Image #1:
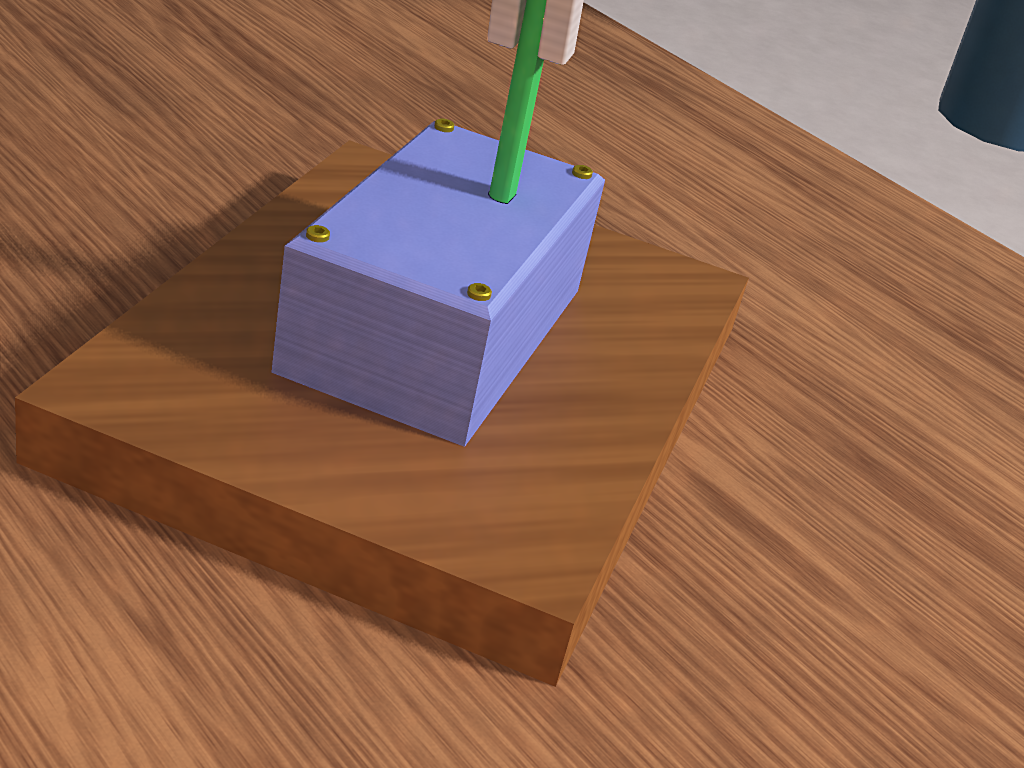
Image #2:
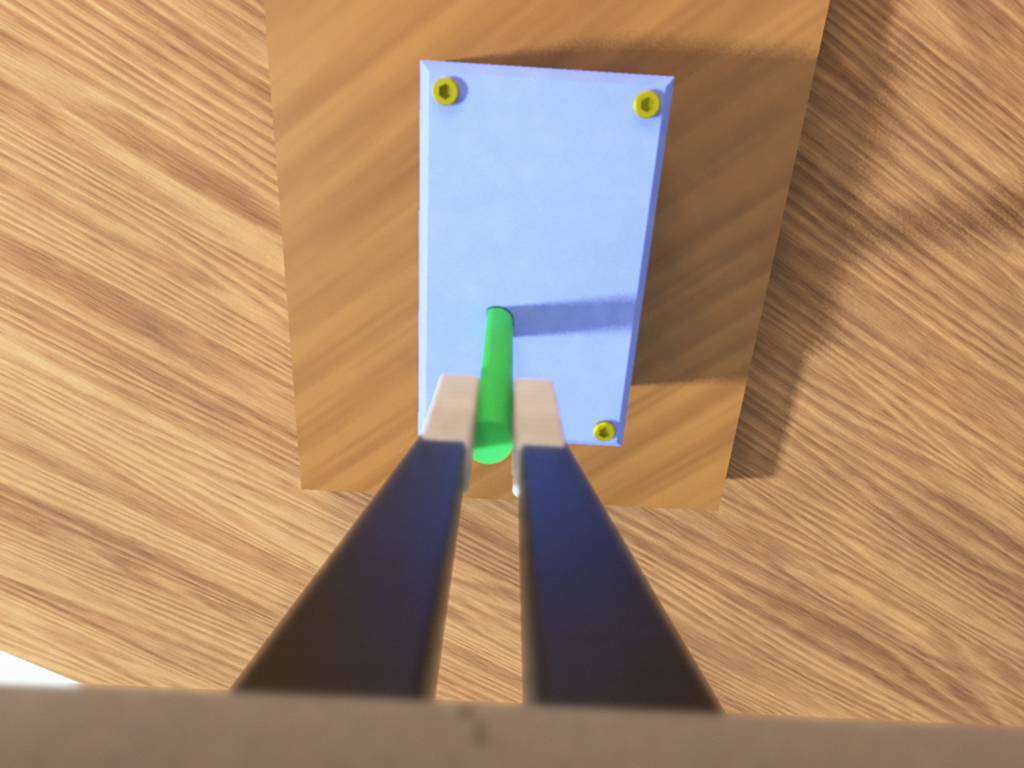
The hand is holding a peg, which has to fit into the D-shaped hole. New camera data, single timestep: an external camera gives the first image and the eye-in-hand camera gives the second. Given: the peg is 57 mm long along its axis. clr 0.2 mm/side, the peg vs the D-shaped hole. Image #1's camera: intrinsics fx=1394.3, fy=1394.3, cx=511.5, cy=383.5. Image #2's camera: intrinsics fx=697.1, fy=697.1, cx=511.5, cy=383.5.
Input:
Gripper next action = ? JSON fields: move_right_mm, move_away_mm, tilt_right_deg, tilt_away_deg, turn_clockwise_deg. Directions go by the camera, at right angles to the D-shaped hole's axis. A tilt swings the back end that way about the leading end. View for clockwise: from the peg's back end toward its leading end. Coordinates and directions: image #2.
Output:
{"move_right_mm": 0.0, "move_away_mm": -0.1, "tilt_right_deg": 0, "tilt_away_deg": 0, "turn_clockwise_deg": 0}
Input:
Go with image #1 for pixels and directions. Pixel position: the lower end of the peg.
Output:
(504, 195)
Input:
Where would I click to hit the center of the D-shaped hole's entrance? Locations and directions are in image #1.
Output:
(503, 196)
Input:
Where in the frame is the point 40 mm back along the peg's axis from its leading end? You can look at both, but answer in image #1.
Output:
(533, 49)
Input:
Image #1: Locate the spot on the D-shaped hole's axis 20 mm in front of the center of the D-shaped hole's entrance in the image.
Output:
(518, 125)
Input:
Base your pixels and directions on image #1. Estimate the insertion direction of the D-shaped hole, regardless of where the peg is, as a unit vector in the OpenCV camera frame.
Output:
[-0.18, 0.81, 0.56]
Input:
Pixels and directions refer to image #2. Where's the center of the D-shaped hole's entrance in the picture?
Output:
(496, 322)
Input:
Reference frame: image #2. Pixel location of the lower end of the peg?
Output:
(496, 323)
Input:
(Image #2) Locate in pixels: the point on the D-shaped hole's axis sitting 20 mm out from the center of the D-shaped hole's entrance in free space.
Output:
(494, 354)
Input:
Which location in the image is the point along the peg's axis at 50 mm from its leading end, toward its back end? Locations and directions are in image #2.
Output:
(489, 421)
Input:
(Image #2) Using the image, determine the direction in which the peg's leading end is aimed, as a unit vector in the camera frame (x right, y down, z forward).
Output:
[0.00, -0.41, 0.91]
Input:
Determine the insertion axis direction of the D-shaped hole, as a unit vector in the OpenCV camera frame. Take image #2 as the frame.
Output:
[0.00, -0.41, 0.91]
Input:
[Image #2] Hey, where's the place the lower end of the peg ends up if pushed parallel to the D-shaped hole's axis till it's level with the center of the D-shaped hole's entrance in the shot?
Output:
(496, 323)
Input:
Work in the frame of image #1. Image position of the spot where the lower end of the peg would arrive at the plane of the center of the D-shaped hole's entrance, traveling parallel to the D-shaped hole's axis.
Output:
(503, 196)
